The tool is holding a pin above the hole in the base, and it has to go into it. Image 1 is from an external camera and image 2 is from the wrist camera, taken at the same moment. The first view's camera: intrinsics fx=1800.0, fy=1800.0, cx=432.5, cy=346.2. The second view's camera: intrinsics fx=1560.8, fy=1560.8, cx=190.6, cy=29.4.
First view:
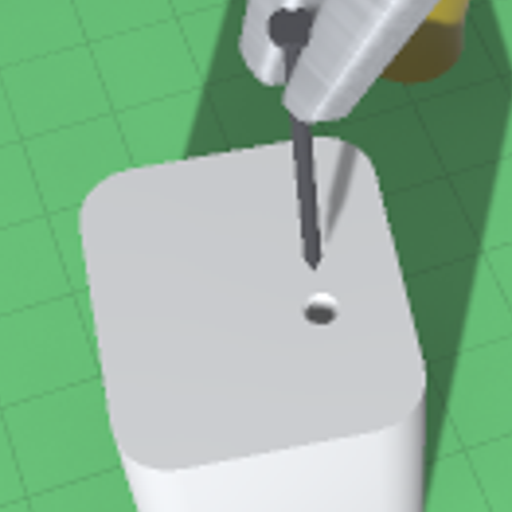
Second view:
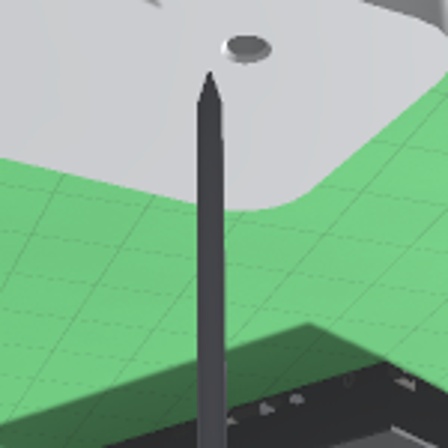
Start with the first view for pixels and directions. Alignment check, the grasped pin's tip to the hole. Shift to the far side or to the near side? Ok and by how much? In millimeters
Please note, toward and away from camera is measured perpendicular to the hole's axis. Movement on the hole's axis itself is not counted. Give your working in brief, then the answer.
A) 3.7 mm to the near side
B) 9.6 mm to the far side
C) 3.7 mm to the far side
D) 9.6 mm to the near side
The first view: tip at (314,270), hole at (321,309)
The second view: tip at (209,72), hole at (246,49)
Let g be the gap along the axis, d the offset away from the first view's camera, and s the offset to the right in the first view
s ≈ -0.4 mm
In the first view it looks 5.0 mm out along the axis: 0.51 g + 0.86 d = 5.0
In the second view it looks 1.9 mm out along the axis: 0.83 g - 0.32 d - 0.45 s = 1.9
Solving: g = 3.5 mm, d = 3.7 mm
Answer: A
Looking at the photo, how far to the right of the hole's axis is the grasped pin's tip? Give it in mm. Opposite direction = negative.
-0.4
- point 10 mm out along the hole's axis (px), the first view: (317,267)
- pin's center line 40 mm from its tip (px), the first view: (296,74)
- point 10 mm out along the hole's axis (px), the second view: (248,145)
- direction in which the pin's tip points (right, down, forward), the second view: [0.00, -0.83, 0.56]
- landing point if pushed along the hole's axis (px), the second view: (209,39)
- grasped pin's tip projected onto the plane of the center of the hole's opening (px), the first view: (315,284)
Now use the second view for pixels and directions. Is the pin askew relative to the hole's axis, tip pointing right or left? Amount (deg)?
0°
